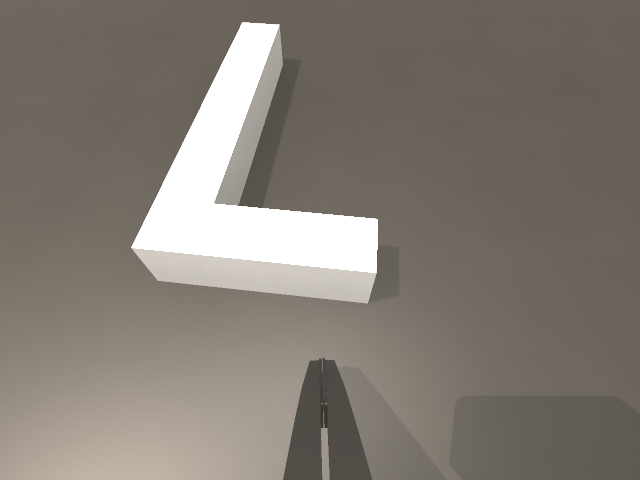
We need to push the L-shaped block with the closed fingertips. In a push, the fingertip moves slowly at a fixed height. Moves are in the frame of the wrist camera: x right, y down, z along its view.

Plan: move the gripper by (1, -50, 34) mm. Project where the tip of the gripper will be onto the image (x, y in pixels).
(324, 214)

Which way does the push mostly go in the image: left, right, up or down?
up

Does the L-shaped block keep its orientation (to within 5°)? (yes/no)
no

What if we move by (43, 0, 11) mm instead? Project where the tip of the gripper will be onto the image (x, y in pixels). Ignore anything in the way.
(447, 357)
